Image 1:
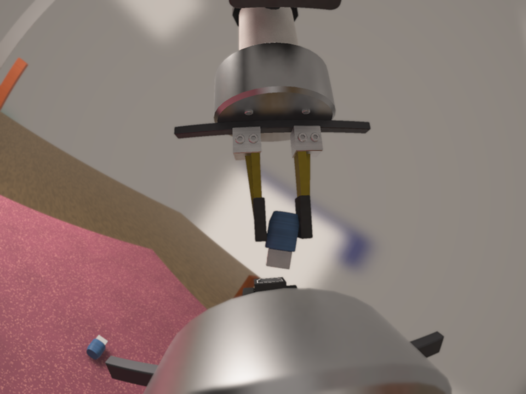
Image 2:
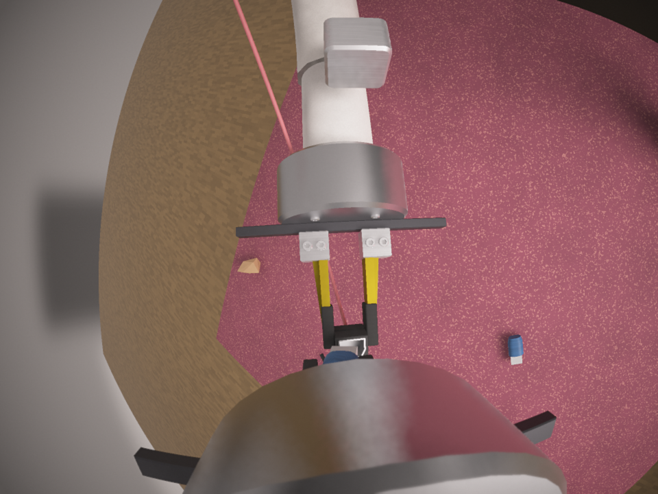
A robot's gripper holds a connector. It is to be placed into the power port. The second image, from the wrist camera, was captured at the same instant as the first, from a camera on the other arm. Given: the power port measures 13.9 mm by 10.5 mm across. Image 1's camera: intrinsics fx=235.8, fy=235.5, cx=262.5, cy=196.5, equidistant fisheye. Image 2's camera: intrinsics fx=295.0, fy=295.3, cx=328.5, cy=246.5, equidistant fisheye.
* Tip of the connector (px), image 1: (277, 267)
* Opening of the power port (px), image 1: (269, 280)
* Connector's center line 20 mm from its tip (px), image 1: (282, 234)
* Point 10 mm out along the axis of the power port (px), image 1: (268, 263)
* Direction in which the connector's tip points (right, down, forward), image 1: [-0.16, 0.96, -0.21]
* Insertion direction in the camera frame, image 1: [0.05, 0.99, -0.15]
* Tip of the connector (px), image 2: (345, 354)
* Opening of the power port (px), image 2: (352, 348)
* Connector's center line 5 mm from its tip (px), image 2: (343, 358)
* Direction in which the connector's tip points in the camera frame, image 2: [0.17, -0.12, 0.98]
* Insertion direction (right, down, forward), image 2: [-0.04, -0.06, 1.00]
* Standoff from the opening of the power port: 7.8 mm
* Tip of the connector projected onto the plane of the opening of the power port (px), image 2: (343, 348)
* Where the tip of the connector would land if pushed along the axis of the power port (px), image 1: (277, 279)
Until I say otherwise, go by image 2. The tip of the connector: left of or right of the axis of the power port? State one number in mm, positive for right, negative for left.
-4.7
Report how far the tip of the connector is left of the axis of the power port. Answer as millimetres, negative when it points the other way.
4.7
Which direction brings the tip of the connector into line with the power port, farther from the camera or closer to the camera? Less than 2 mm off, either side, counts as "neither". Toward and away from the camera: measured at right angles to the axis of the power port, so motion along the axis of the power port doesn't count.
neither
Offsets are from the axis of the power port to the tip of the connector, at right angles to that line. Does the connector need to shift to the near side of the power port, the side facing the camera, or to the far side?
far
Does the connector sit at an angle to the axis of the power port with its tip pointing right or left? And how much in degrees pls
13° right
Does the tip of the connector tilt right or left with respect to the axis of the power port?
Right
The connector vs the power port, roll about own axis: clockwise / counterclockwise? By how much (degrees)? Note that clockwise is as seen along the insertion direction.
1° clockwise
